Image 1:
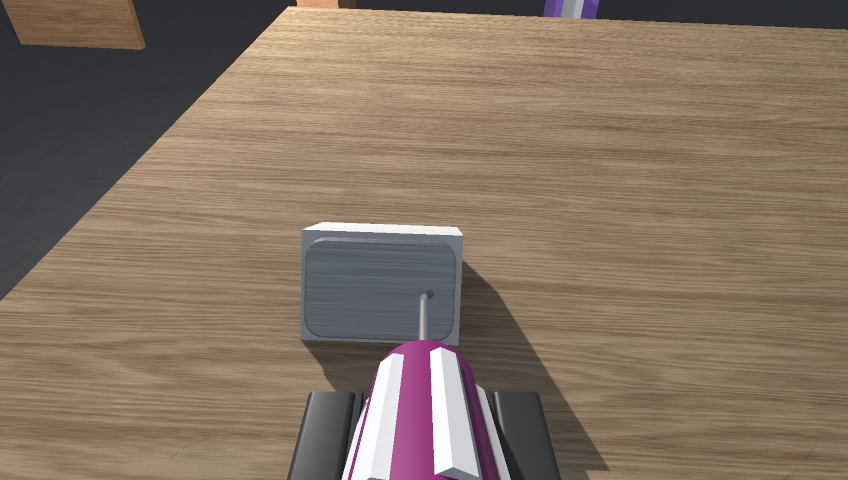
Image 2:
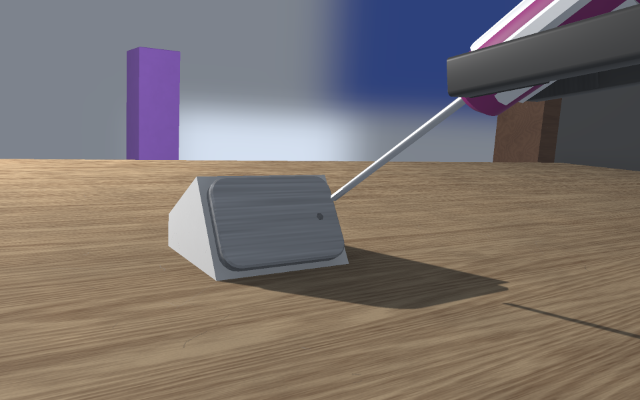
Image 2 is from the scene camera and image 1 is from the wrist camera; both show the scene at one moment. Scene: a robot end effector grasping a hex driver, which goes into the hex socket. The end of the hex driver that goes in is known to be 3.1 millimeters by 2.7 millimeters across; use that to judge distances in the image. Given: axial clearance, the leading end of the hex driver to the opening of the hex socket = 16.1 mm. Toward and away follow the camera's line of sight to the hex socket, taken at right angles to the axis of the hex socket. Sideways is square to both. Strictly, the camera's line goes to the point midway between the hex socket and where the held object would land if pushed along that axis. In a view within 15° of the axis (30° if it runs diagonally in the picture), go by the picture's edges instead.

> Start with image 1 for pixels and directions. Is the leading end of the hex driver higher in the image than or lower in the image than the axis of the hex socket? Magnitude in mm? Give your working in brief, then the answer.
Tip at (424, 297), hex socket at (429, 294)
Gap along the axis ≈ 16.1 mm
Pushed straight in, it lands at (424, 288)
Its miss has a component of 5.7 px up in the image
Scale that way ≈ 2.48 px/mm
Offset = 5.7 / 2.48 = 2.3 mm
=> Higher, 2.3 mm
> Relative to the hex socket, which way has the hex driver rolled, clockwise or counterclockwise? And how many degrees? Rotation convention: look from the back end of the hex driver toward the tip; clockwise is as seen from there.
Unclear from this view: somewhere between 5° clockwise and 26° counterclockwise. I'd look again from closer, or from another side.
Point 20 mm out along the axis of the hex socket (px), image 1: (429, 306)
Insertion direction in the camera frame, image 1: [0.00, -0.11, 0.99]
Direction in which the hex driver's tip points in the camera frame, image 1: [0.00, -0.10, 0.99]
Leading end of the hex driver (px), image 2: (333, 198)
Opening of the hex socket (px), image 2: (320, 216)
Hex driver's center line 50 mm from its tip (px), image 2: (405, 143)
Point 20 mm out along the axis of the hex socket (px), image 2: (343, 199)
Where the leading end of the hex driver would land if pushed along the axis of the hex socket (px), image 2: (314, 212)
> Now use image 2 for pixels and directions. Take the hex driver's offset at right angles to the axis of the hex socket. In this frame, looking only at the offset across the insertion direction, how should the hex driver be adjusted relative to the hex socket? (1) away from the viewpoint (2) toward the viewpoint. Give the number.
1
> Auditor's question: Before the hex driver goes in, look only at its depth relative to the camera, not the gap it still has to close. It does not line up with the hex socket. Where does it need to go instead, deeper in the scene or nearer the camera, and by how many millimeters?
Deeper in the scene, 0.9 mm
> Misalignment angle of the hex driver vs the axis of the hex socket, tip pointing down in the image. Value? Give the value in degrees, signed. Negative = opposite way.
0
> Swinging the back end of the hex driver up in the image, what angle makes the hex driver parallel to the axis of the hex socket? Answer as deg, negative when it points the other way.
0
